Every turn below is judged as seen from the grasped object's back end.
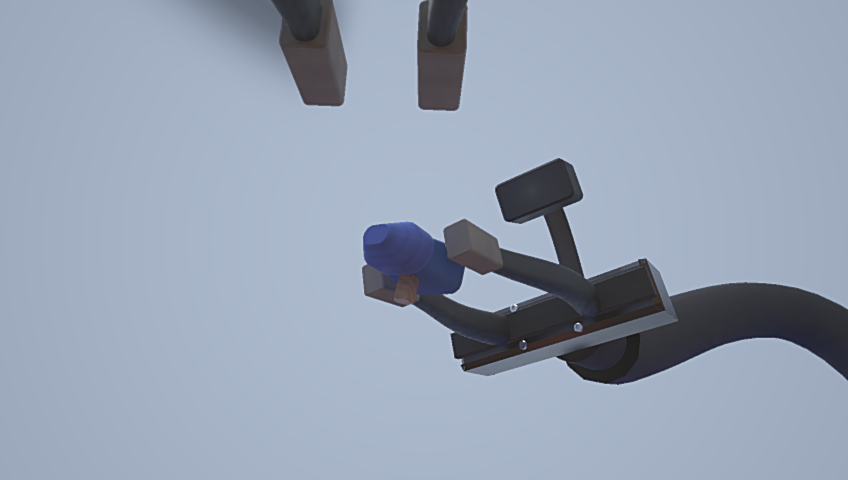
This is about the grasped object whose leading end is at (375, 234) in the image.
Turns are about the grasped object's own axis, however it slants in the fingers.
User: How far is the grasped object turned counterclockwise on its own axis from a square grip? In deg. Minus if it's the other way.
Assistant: 19.3
